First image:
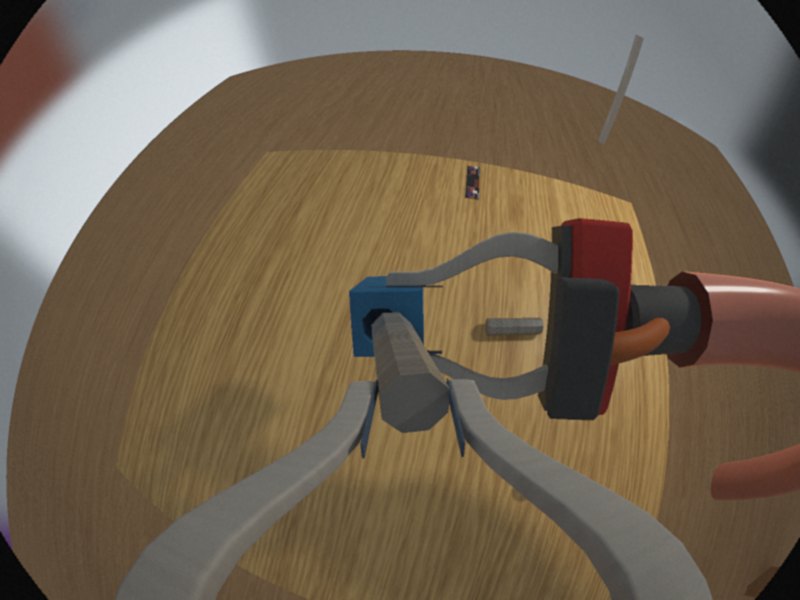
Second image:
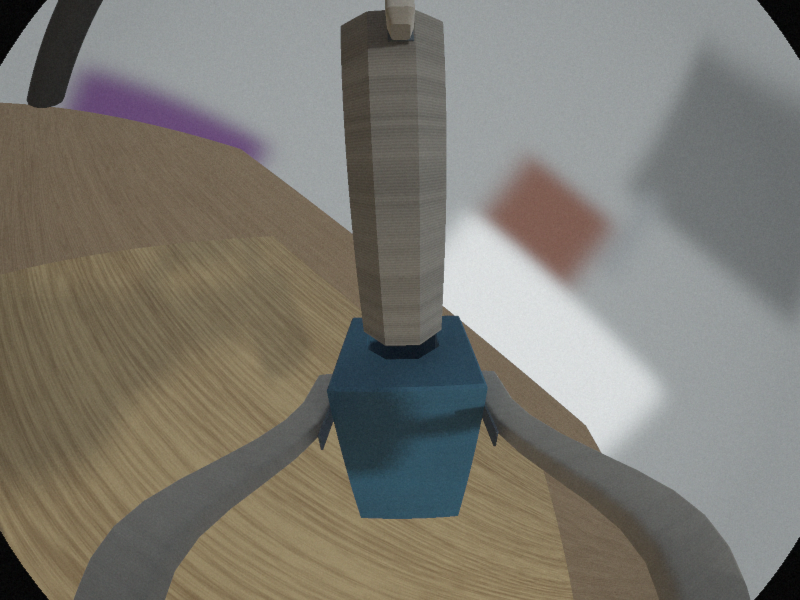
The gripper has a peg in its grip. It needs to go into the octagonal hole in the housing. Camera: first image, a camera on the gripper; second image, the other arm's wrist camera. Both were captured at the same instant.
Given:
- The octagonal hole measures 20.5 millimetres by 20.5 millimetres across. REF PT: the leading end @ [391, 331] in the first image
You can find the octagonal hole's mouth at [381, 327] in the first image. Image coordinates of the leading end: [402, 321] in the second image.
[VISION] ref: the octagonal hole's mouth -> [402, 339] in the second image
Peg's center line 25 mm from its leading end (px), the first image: [397, 348]
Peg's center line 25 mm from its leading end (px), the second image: [399, 229]
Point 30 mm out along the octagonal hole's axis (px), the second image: [399, 237]
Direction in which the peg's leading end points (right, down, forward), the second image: [0.03, 0.86, 0.51]
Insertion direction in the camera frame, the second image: [0.03, 0.93, 0.37]
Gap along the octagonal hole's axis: 9.0 mm
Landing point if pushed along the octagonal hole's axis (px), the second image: [403, 350]
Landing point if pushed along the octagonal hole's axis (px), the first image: [392, 326]

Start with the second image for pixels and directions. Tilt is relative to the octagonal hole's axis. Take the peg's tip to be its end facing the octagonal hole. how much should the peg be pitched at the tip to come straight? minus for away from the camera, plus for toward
+9°

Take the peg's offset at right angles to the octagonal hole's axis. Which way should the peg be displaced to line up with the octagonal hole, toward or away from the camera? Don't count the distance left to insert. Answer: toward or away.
away

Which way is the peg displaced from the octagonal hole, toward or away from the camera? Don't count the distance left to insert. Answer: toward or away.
toward
